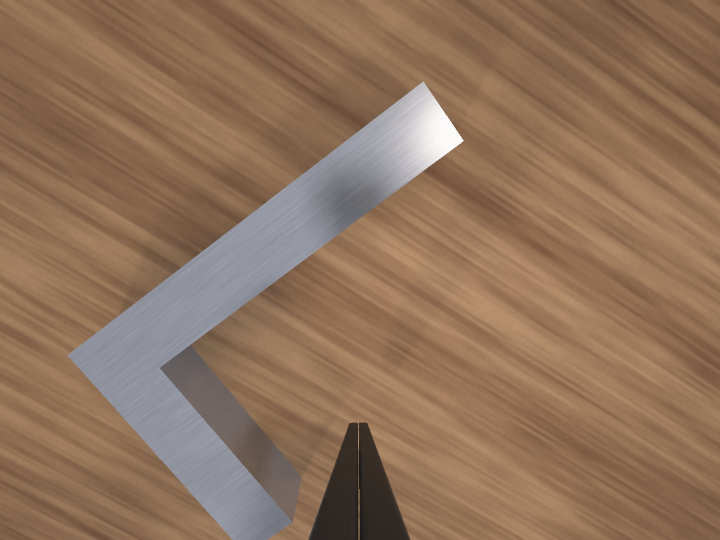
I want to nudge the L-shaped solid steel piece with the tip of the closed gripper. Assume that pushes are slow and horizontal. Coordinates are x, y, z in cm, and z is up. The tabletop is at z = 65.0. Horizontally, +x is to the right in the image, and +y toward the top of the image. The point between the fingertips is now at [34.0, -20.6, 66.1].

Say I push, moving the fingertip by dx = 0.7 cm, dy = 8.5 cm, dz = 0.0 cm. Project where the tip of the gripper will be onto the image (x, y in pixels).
[385, 136]

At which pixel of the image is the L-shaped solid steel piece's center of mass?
[248, 316]

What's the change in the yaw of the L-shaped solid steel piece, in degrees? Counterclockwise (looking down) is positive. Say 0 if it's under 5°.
12

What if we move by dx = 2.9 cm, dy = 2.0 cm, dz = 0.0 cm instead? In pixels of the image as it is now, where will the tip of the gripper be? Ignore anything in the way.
[457, 368]

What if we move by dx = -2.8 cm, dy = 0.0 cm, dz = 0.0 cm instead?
[264, 432]
